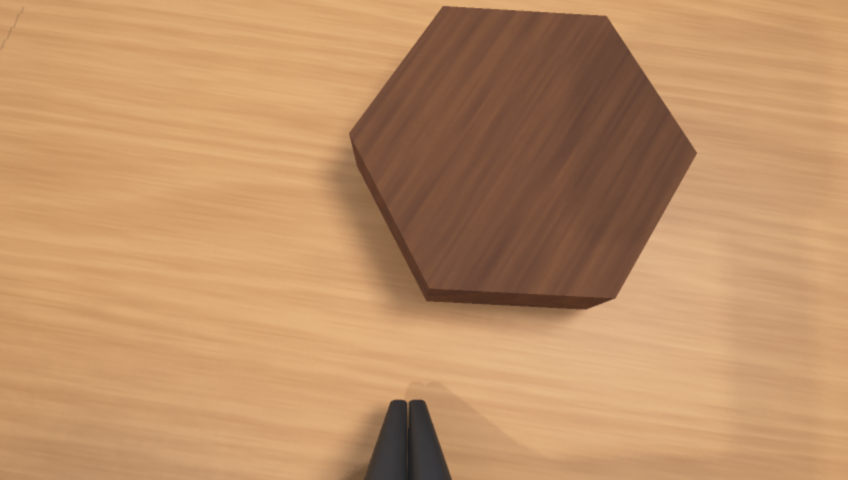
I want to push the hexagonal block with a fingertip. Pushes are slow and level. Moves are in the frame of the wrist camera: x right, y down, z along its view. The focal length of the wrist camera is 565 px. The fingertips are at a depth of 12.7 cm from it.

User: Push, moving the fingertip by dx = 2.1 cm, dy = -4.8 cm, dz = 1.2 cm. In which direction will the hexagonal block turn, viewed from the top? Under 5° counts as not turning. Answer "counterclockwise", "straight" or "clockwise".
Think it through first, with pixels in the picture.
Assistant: The push goes from (407, 415) to (495, 204).
In the picture, it goes mostly up.
The center of mass is at (515, 160). Projected to the push's height, it's at (512, 166).
The push's line passes through the center of mass.
Pushing up, through the center of mass, slides it with almost no turn.
Answer: straight

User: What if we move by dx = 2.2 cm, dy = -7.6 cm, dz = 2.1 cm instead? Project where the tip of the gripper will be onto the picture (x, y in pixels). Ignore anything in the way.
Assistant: (493, 100)
